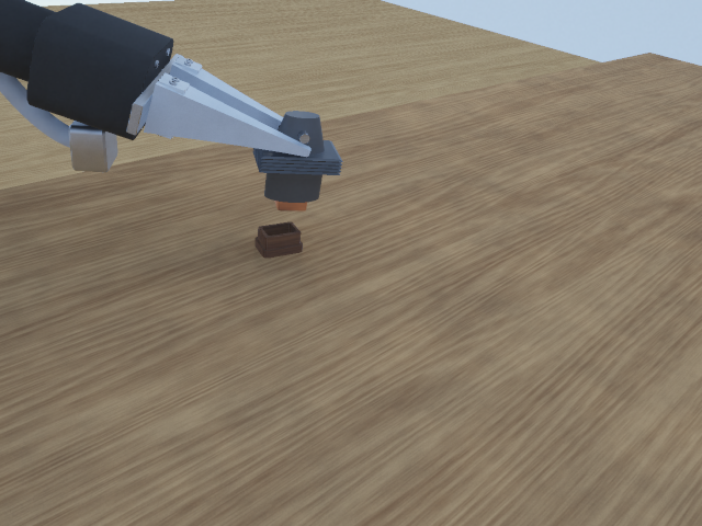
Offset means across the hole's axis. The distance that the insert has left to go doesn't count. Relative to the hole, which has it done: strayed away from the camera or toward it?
away
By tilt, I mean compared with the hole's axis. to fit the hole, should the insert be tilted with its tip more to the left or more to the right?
right
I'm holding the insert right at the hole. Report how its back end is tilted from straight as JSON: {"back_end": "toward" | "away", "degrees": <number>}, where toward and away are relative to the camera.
{"back_end": "toward", "degrees": 2.1}
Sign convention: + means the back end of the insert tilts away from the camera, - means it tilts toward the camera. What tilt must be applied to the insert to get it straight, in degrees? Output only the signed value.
+2.1
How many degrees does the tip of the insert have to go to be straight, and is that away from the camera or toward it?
2.1°, toward the camera
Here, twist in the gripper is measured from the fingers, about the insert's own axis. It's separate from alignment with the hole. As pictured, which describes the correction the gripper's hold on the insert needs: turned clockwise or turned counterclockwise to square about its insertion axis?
It needs to be turned clockwise.
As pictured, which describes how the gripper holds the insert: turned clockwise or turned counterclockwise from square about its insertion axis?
It's held turned counterclockwise from square.
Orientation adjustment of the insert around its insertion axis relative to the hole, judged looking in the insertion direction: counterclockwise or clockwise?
counterclockwise
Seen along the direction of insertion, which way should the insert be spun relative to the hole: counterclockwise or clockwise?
It should be spun counterclockwise.
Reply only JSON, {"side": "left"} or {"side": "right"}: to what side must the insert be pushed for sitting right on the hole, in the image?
{"side": "left"}
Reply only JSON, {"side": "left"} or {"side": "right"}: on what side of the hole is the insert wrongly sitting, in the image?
{"side": "right"}
